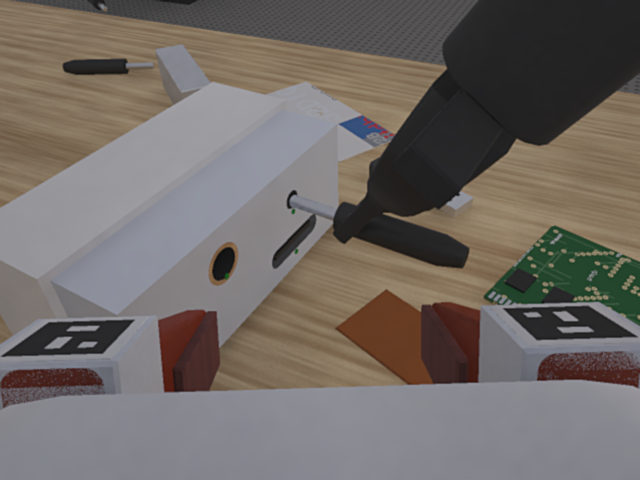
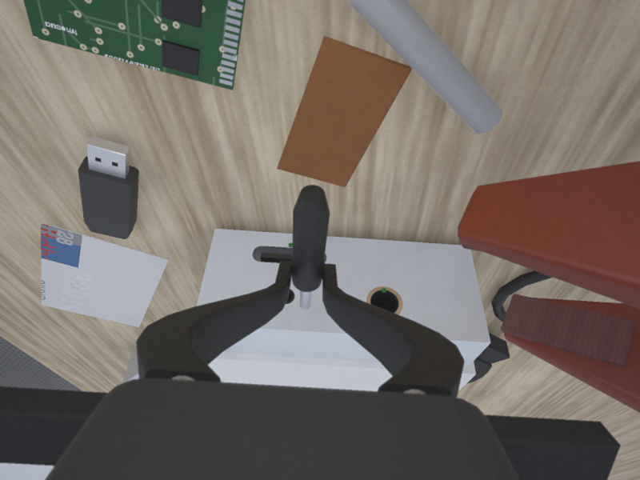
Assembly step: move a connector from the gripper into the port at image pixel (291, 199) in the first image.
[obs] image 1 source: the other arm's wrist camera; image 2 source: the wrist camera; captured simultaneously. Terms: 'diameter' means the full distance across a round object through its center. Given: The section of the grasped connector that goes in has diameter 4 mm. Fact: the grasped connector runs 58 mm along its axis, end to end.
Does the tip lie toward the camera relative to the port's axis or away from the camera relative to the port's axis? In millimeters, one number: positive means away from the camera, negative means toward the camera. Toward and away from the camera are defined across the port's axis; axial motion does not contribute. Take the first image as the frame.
-9.8
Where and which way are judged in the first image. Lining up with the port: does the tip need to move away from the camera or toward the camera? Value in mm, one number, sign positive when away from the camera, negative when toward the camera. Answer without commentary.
9.8
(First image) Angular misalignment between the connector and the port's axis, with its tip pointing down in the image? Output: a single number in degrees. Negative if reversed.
0
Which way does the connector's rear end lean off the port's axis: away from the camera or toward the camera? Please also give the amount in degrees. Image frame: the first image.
0 degrees
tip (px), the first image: (291, 200)
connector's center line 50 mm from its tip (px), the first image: (438, 249)
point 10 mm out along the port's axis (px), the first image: (316, 207)
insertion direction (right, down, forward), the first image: [-0.86, -0.31, 0.41]
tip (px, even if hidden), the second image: (305, 305)
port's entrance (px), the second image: (285, 296)
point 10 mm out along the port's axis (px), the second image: (285, 282)
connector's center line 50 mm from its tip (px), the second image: (311, 215)
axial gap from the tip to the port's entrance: 5.4 mm
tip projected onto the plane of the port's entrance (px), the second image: (304, 312)
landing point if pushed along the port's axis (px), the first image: (278, 195)
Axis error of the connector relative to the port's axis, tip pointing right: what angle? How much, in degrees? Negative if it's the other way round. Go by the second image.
0
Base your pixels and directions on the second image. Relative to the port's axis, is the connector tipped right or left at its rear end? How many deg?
0 degrees
